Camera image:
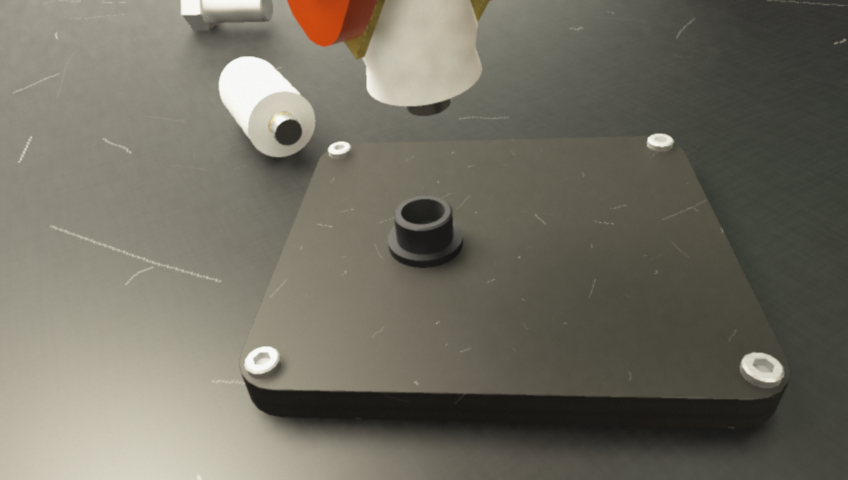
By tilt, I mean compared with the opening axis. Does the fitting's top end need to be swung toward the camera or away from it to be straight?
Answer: The top end needs to be swung away from the camera.
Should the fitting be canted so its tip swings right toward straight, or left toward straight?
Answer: Left
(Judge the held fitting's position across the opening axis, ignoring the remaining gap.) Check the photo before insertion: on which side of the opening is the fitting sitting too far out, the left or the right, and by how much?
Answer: The right, 2.8 mm
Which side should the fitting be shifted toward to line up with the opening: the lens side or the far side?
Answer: the far side
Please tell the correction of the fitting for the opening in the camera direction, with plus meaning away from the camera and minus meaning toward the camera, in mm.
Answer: +3.1 mm
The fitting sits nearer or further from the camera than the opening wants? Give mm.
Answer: Nearer, 3.1 mm.
